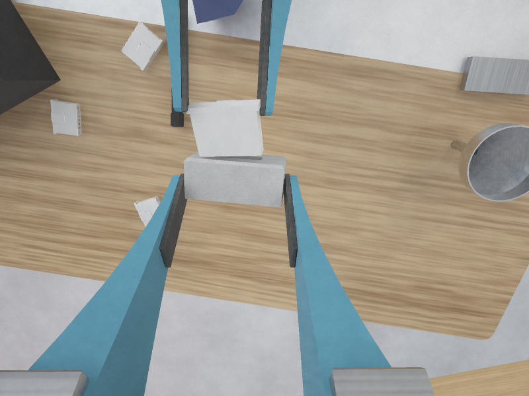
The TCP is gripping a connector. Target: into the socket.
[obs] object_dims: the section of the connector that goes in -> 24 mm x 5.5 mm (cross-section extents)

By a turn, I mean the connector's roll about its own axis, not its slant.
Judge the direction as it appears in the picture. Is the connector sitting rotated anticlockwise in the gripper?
No
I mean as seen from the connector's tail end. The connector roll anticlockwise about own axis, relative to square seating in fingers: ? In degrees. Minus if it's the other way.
-16
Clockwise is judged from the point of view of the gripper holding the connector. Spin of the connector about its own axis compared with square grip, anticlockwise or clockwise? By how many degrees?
Clockwise, 16°
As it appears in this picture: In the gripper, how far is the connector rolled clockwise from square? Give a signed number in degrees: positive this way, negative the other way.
16
